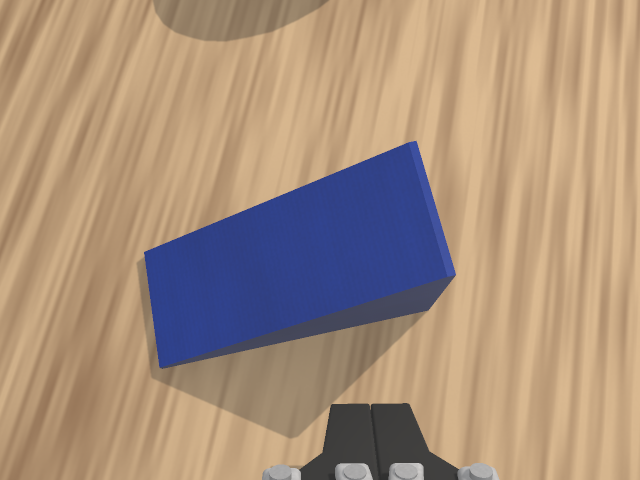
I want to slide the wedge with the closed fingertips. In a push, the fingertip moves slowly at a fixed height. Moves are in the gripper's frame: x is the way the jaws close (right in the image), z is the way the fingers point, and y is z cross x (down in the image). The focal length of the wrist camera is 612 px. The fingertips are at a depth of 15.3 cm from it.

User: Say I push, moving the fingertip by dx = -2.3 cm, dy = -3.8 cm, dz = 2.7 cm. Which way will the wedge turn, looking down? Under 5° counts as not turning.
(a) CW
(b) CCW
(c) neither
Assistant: a

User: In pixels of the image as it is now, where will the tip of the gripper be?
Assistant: (280, 245)

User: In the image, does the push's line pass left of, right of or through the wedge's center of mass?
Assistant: Left of it

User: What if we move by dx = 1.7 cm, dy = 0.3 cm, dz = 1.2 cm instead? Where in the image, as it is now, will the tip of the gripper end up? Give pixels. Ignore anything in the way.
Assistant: (428, 404)

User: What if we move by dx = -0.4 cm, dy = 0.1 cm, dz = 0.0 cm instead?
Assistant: (353, 424)
